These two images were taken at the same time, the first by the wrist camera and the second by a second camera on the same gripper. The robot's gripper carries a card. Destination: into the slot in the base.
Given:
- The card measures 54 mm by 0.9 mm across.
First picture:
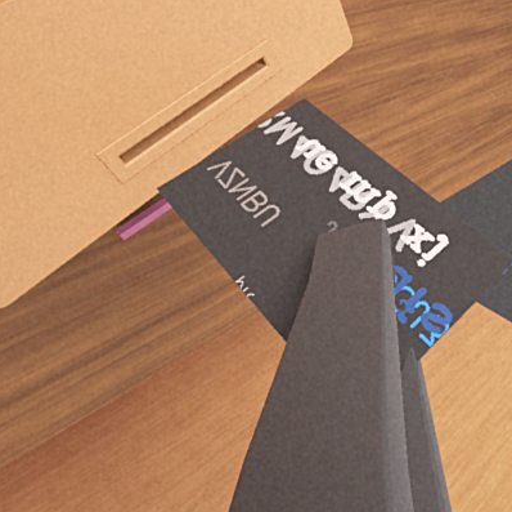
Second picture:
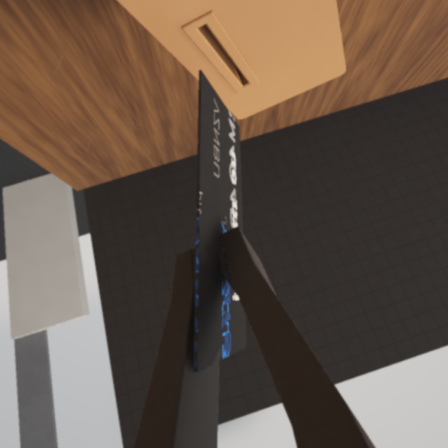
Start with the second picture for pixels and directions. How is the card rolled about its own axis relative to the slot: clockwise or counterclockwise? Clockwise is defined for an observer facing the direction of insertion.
Clockwise

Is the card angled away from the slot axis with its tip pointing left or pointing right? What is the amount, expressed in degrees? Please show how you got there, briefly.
Tip at [222, 102]
50 mm back along its center line: [223, 233]
If it were straight, that would be at [267, 226]
The difference has a component of 43.1 px left
At about 2.91 px/mm, that's 43.1 / 2.91 = 14.8 mm
Its tail end leans asin(14.8 / 50) = 17° that way, so its tip points right
Final answer: Right, 17°

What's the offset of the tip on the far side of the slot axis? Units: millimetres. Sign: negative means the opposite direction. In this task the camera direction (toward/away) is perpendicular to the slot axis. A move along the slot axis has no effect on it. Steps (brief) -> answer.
The second picture: tip at [222, 102], slot at [227, 60]
The first picture: tip at [235, 140], slot at [199, 107]
Let g be the gap along the axis, d the offset away from the second picture's camera, and s the offset to the right in the second picture
s ≈ -7.9 mm
In the second picture it looks 14.5 mm out along the axis: 0.86 g + 0.51 d + 0.01 s = 14.5
In the first picture it looks 4.2 mm across the axis (down is positive): -0.76 d - 0.65 s = 4.2
Solving: g = 16.2 mm, d = 1.2 mm
Final answer: 1.2

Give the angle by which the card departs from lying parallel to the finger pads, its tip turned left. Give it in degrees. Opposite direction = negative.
-23
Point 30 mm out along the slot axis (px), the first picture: [247, 130]
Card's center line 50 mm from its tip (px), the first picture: [340, 238]
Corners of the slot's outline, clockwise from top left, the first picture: [119, 157], [263, 57], [267, 65], [126, 165]
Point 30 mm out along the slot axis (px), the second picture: [252, 124]
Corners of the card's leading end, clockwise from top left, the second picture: [200, 71], [202, 71], [238, 124], [236, 125]
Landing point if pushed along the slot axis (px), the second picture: [210, 69]
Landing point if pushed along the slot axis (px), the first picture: [211, 127]

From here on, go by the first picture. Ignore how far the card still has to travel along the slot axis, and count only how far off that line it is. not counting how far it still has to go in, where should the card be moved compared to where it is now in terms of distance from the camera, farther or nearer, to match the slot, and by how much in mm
nearer, 6.9 mm
